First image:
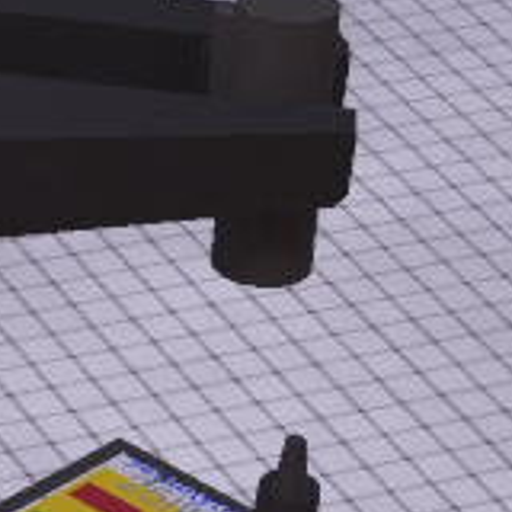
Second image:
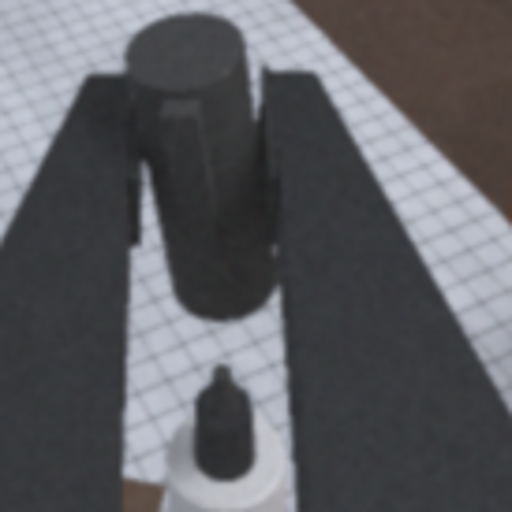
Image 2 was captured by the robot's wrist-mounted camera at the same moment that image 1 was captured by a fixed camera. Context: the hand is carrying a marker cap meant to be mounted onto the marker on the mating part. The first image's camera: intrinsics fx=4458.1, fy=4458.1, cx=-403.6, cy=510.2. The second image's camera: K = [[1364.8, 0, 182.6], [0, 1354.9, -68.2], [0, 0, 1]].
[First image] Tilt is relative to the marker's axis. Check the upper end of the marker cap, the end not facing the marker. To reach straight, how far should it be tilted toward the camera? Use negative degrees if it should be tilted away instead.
5°

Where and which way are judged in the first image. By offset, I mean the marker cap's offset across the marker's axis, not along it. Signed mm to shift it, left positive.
-7 mm

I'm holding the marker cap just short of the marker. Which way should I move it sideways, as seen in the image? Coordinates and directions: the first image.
Right.

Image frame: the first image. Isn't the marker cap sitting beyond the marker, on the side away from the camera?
No
